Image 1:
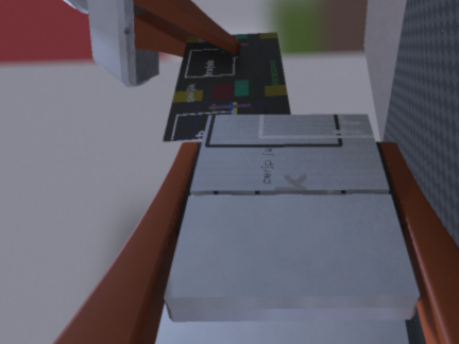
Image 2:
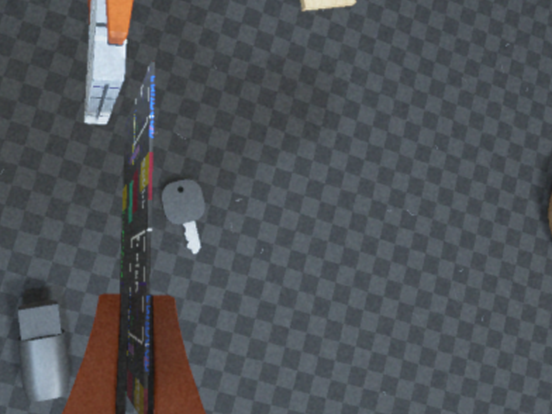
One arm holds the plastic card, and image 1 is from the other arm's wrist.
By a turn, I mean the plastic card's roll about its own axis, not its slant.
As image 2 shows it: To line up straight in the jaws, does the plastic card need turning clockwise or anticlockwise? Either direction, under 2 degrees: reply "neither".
anticlockwise
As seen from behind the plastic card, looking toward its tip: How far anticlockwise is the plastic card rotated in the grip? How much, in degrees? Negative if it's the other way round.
-8
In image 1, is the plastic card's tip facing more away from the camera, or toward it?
toward
